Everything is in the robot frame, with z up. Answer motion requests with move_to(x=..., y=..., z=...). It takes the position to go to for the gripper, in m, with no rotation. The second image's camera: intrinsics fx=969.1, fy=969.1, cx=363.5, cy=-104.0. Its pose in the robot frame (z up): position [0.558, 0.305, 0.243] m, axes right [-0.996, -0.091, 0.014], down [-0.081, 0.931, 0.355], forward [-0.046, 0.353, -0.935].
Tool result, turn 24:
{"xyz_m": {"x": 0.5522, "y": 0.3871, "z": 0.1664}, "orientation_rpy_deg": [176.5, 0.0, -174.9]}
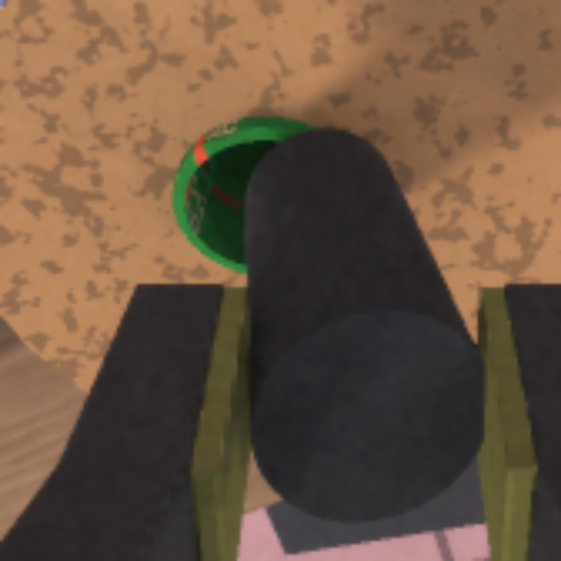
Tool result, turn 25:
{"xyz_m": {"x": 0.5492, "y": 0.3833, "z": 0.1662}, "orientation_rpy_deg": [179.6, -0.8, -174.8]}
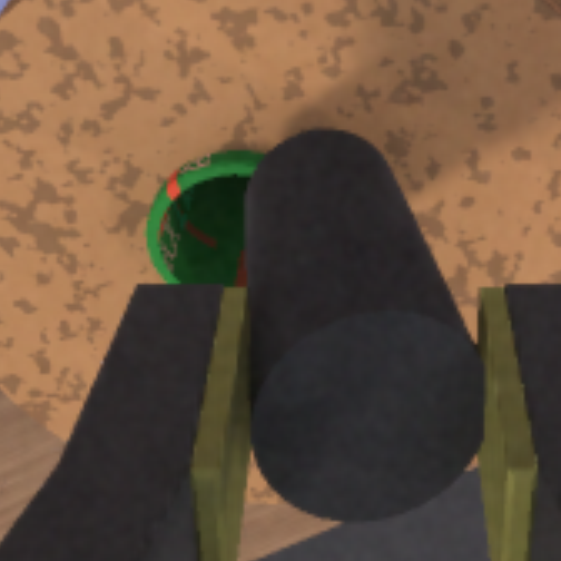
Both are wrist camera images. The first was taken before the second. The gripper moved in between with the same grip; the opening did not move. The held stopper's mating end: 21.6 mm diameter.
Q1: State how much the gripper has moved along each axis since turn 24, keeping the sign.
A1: {"x": -0.0030, "y": -0.0038, "z": -0.0002}
